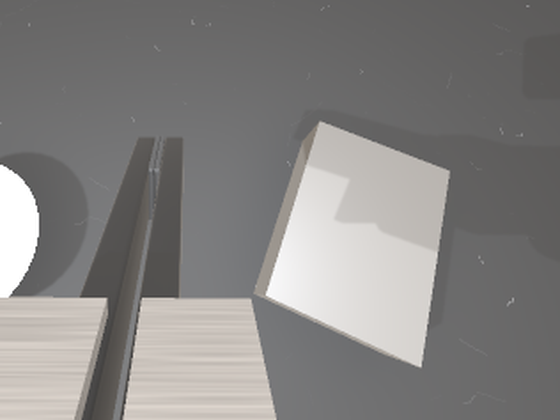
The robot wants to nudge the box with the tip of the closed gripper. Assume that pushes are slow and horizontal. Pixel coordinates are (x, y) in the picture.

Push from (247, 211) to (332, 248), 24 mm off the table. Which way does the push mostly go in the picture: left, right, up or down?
right

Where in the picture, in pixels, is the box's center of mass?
(350, 232)

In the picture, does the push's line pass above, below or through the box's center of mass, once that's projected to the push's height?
Below it

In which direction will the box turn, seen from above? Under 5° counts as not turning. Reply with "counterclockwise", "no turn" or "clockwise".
counterclockwise
